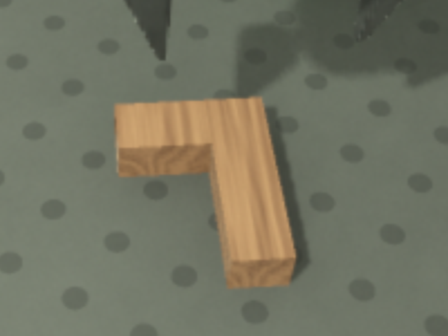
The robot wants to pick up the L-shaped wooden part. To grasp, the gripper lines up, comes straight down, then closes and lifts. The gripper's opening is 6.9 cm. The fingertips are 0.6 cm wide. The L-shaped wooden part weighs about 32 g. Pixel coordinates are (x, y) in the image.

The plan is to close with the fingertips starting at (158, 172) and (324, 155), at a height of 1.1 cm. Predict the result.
It's held firmly, and lifts cleanly.
